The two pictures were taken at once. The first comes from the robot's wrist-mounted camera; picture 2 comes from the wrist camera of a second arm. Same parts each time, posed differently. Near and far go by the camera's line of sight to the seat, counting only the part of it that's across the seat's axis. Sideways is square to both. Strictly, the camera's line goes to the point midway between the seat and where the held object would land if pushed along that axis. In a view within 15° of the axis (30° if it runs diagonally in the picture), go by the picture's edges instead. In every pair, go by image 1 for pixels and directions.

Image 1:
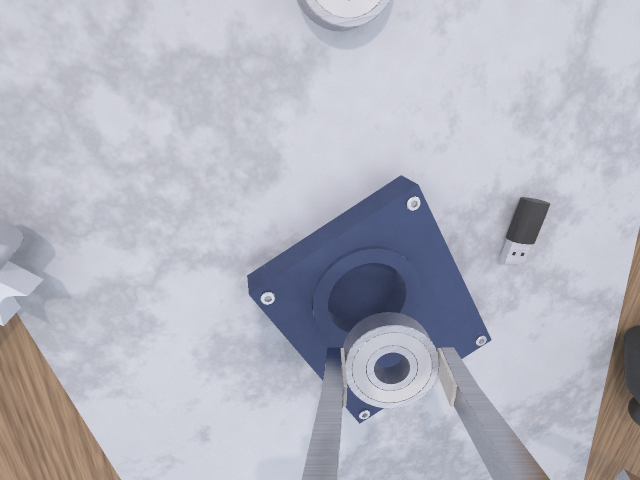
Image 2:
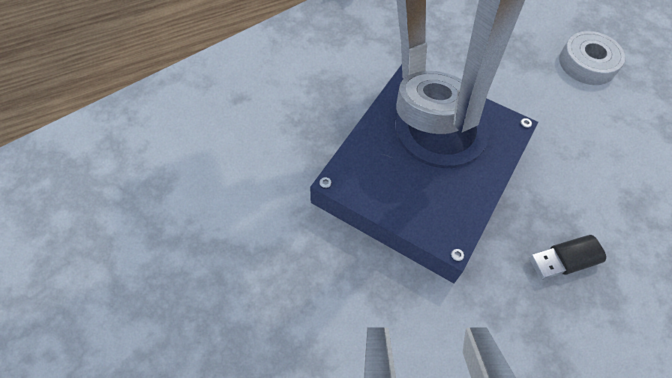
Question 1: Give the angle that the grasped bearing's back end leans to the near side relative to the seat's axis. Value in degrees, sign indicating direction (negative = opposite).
13
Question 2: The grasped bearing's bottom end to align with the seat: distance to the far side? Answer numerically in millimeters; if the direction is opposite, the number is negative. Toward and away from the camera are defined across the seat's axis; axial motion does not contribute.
-11.0
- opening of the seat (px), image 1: (367, 300)

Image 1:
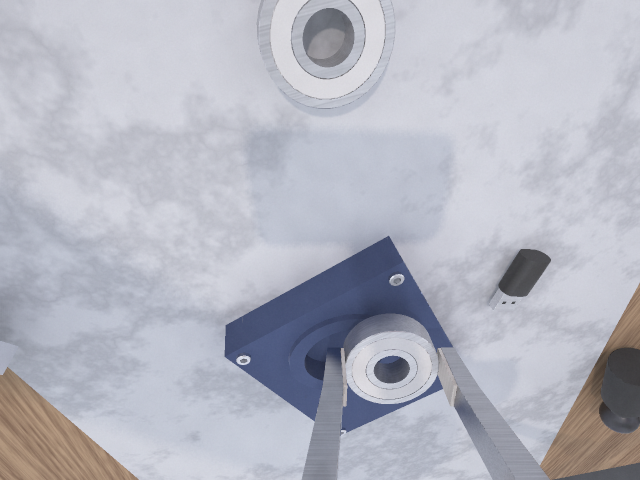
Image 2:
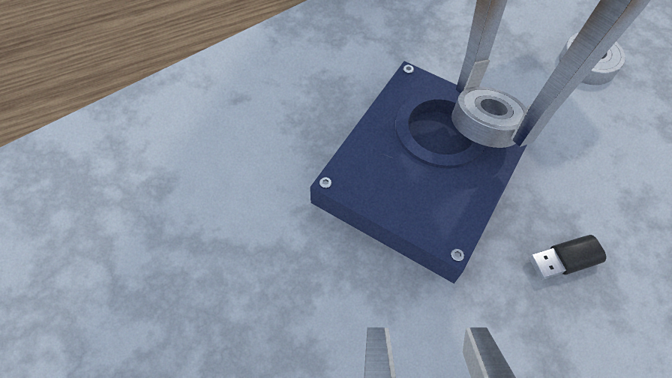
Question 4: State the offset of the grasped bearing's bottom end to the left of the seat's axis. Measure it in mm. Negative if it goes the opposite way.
-17.5
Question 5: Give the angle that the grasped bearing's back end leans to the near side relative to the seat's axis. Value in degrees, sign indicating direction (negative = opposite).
15
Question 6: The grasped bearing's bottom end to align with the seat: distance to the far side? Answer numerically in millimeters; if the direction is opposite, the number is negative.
9.9
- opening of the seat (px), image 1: (345, 357)

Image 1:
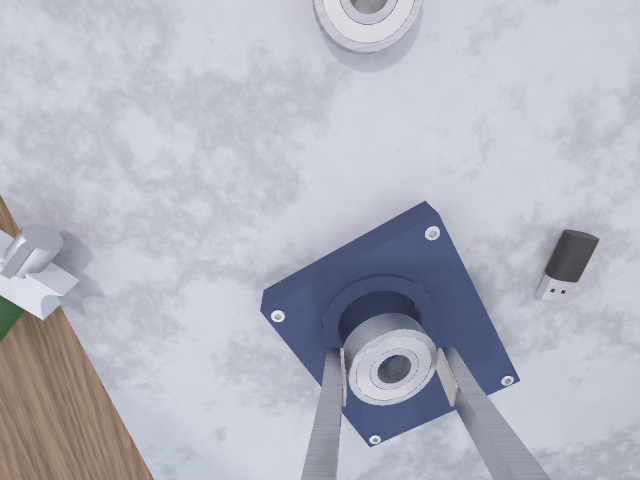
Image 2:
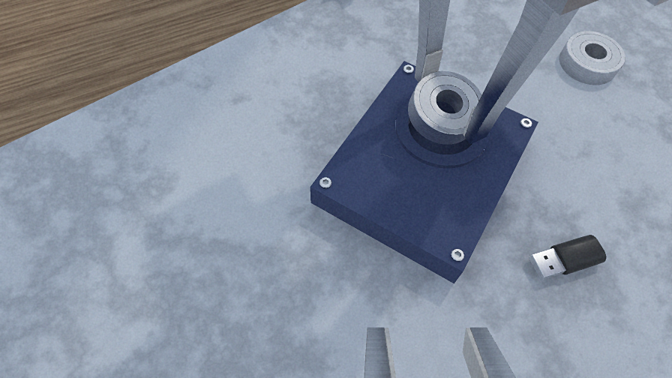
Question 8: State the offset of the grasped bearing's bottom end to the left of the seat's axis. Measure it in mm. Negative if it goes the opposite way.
1.5
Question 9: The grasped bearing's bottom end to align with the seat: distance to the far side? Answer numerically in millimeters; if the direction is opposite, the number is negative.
-2.4
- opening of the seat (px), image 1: (380, 327)

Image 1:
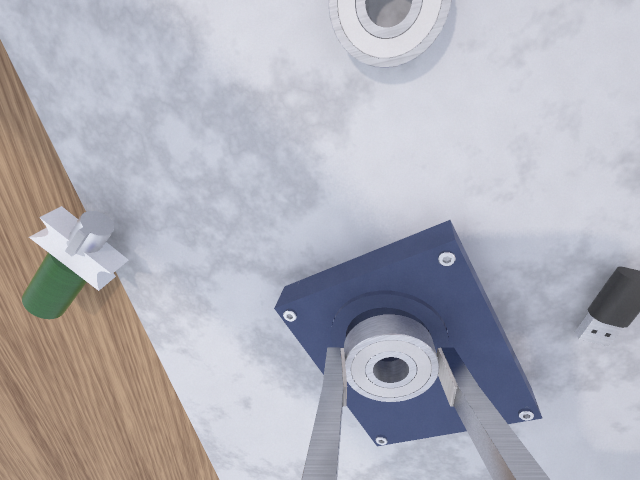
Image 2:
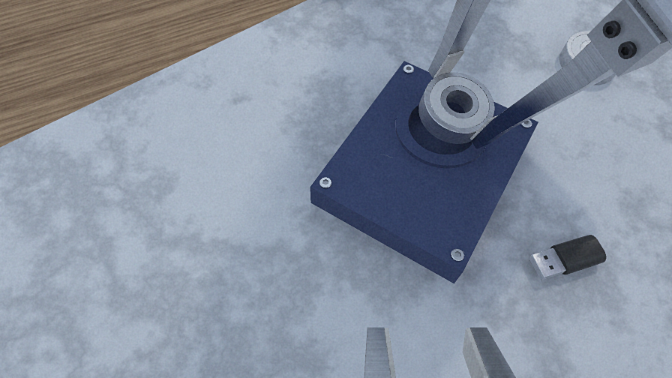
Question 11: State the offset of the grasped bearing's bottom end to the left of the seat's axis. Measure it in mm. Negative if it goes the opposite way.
-0.3
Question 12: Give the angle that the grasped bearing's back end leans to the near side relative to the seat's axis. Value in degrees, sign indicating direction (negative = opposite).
1
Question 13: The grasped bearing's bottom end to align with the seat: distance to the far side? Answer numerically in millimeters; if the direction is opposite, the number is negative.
3.9
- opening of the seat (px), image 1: (387, 341)
